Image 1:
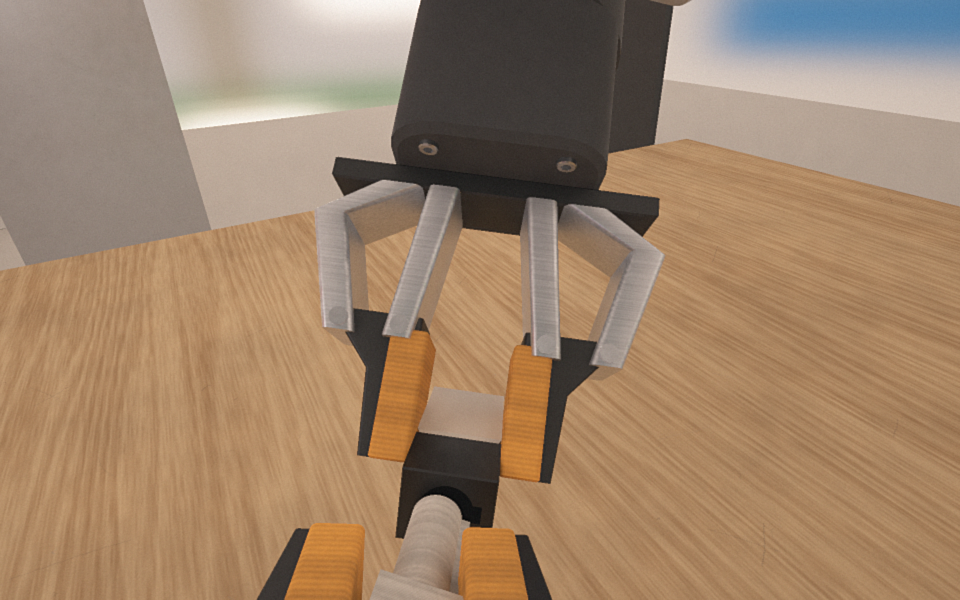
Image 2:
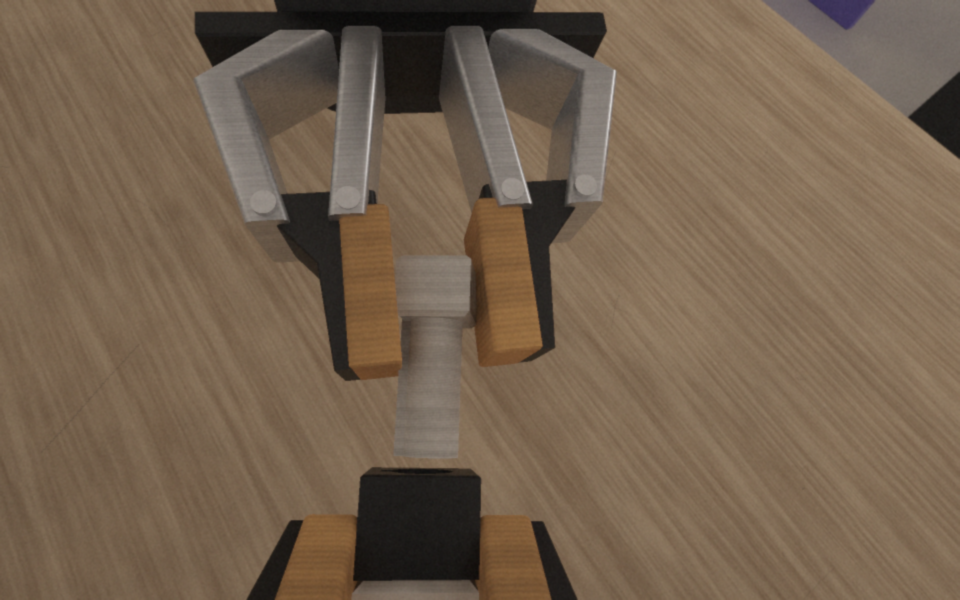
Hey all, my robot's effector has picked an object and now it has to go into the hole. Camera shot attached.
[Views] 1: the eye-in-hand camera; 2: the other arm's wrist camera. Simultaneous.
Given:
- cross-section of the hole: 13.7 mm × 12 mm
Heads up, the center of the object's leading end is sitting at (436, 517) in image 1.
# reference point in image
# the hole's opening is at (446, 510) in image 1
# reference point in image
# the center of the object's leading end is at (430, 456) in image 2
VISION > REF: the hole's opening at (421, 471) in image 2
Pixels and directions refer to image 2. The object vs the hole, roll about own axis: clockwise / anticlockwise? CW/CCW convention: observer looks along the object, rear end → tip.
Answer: Clockwise
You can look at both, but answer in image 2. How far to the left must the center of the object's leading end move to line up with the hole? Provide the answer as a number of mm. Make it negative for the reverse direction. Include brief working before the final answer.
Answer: Tip at (430, 456), hole at (421, 471)
Gap along the axis ≈ 2.7 mm
Pushed straight in, it lands at (430, 471)
Its miss has a component of 8.4 px to the right
Scale that way ≈ 5.28 px/mm
Offset = 8.4 / 5.28 = 1.6 mm
Answer: 1.6
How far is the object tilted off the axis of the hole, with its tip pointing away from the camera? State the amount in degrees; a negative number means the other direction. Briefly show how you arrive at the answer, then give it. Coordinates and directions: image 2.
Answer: If it were straight, the object would be seen about 87° from end-on
It's seen about 87° from end-on
Its rear end leans 87 - 87 = 0°
Answer: 0
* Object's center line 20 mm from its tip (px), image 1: (419, 587)
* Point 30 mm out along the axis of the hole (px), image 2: (428, 316)
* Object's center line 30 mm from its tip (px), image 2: (437, 304)
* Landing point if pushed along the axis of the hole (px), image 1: (438, 509)
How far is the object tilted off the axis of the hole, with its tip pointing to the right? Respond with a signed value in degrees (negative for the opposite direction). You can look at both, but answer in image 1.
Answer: 0
